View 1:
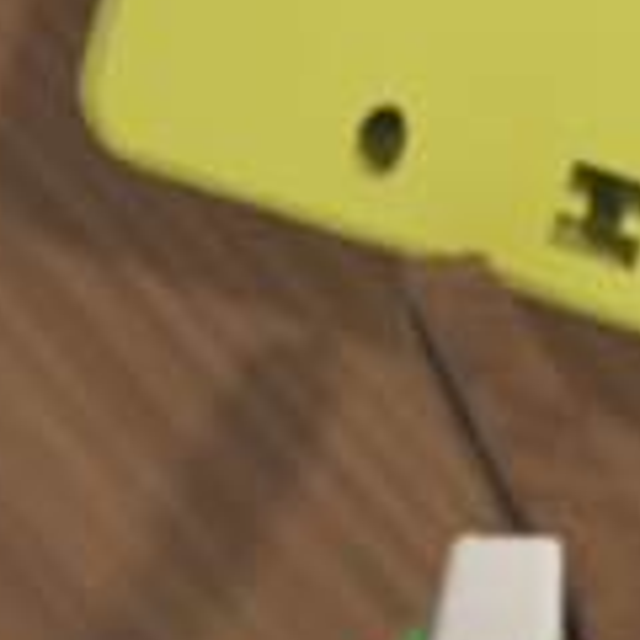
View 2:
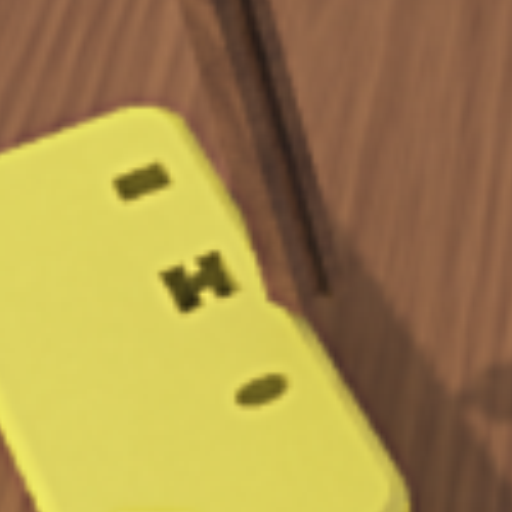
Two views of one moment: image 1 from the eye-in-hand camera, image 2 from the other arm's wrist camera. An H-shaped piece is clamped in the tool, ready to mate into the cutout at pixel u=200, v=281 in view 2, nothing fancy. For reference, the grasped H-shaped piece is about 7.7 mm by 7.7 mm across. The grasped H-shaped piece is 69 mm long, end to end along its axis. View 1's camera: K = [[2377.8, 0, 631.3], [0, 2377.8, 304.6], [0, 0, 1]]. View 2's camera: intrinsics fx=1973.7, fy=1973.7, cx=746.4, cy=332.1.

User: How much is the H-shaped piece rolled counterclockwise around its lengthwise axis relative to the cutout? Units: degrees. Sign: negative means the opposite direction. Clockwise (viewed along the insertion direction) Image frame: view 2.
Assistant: 19

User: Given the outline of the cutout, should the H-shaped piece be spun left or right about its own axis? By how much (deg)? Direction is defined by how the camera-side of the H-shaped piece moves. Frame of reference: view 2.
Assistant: Left, 19°

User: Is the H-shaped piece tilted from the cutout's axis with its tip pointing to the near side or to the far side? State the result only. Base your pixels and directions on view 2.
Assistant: Near side

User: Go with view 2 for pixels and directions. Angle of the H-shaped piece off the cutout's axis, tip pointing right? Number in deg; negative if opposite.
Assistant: 2

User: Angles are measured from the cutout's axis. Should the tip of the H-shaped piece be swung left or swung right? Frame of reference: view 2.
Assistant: It should be swung left.

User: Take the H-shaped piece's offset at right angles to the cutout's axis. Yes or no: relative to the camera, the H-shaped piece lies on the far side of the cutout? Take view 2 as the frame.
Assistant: No
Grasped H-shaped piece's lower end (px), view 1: [443, 291]
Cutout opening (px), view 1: [604, 216]
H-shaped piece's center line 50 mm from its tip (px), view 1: [588, 558]
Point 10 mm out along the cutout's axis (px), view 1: [605, 246]
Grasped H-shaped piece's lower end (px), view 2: [307, 295]
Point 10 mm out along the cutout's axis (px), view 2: [185, 232]
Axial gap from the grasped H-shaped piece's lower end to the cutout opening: 2.6 mm
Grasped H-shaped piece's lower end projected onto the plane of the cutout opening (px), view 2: [310, 308]
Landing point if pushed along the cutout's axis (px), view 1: [445, 283]

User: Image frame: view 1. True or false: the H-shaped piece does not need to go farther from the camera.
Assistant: True
